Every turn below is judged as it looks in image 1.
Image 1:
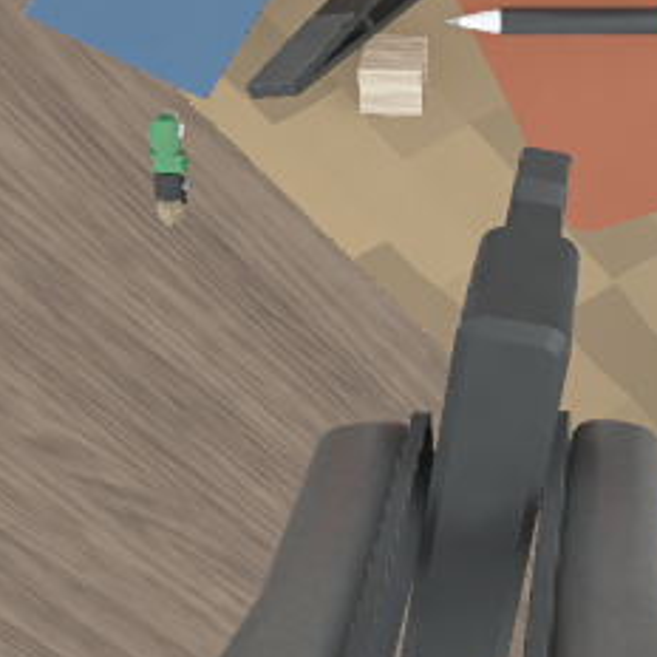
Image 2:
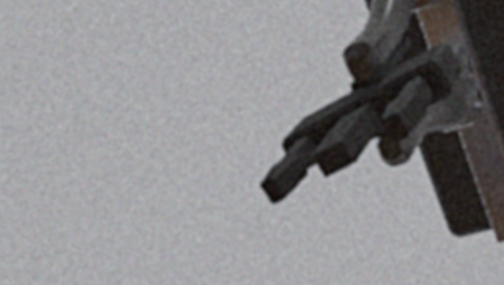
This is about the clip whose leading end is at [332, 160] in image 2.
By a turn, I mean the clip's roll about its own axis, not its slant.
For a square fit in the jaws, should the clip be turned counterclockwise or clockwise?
Counterclockwise
